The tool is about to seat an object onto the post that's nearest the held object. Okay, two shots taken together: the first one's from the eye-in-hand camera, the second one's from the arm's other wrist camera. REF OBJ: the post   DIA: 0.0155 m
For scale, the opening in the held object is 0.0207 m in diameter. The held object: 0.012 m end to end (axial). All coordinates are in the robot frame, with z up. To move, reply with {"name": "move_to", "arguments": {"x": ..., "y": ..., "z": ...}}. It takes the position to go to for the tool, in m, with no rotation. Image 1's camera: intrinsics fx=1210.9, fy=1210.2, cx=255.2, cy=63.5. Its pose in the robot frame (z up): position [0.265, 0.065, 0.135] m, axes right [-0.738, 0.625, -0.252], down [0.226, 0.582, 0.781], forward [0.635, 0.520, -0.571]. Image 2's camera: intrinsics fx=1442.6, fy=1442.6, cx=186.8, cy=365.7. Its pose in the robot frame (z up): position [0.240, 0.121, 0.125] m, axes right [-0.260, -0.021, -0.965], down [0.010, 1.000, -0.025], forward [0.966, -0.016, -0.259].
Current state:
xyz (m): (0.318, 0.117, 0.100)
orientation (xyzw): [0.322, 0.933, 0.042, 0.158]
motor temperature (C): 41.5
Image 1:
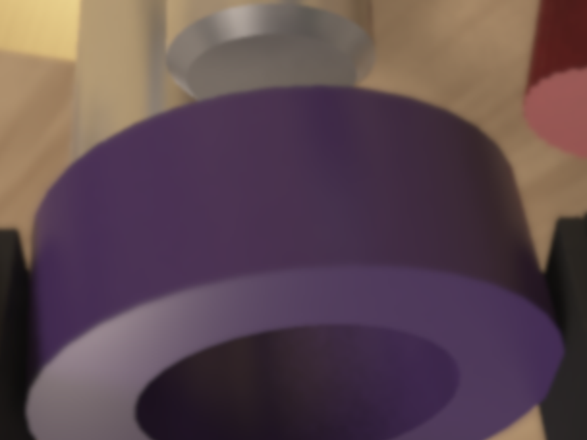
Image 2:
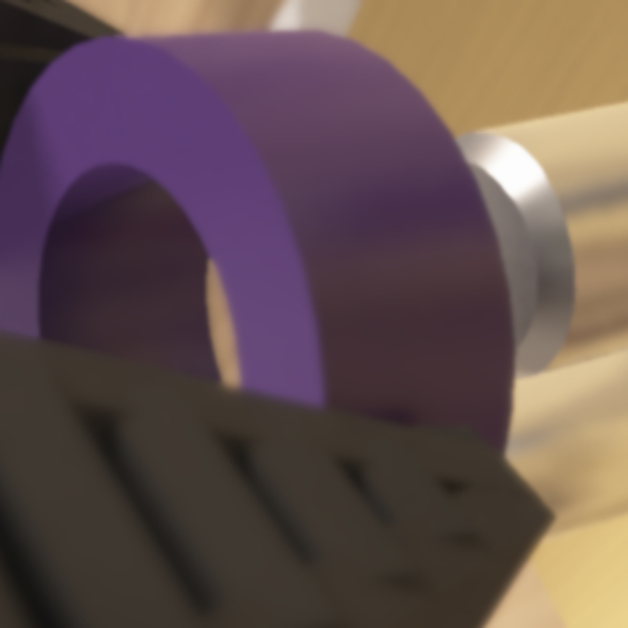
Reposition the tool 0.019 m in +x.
{"name": "move_to", "arguments": {"x": 0.337, "y": 0.117, "z": 0.100}}

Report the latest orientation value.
[0.322, 0.933, 0.042, 0.158]
